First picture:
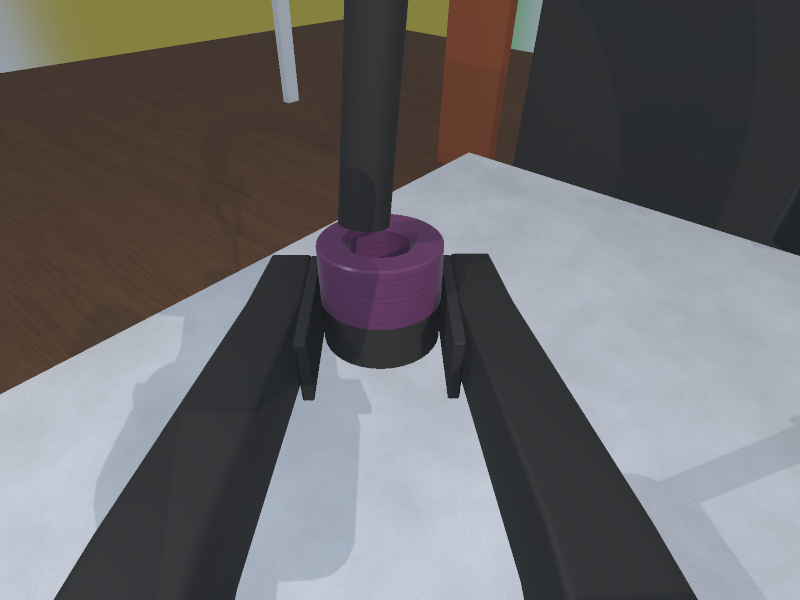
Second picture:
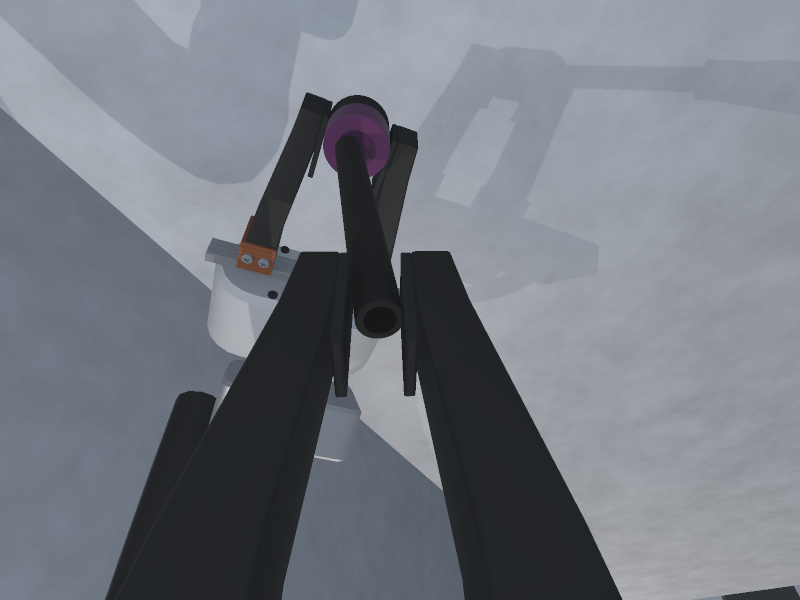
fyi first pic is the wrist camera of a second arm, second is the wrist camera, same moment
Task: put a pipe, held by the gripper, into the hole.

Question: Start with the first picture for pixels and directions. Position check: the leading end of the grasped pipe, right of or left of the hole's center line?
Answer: left

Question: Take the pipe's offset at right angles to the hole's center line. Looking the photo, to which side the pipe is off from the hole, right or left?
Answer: Left

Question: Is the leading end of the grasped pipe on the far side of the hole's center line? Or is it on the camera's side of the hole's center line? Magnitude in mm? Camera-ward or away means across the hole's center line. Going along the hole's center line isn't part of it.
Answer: 0 mm

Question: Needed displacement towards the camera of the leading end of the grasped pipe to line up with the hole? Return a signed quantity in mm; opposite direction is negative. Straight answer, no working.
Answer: 0

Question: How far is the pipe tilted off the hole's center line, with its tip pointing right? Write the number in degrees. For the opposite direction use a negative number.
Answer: -5.2

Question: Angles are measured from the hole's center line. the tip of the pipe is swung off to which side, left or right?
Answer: left

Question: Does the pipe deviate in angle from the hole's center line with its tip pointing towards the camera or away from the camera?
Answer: towards

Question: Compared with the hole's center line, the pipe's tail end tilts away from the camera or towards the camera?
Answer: away
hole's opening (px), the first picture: (380, 239)
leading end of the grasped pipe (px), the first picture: (363, 222)
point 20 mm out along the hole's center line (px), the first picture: (378, 141)
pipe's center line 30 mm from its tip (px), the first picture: (373, 57)
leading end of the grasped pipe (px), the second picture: (348, 149)
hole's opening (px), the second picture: (356, 148)
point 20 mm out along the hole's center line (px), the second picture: (354, 170)
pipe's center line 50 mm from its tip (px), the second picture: (358, 203)
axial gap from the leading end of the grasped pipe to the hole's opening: 4 mm
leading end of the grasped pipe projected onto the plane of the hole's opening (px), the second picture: (348, 145)
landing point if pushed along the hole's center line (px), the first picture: (364, 239)
